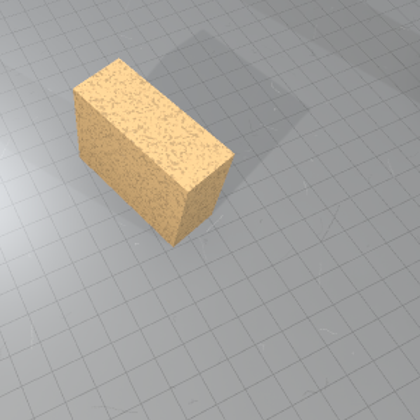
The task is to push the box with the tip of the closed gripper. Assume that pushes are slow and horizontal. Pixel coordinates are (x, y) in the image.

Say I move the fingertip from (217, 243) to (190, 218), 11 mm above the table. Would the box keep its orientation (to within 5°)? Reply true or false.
true
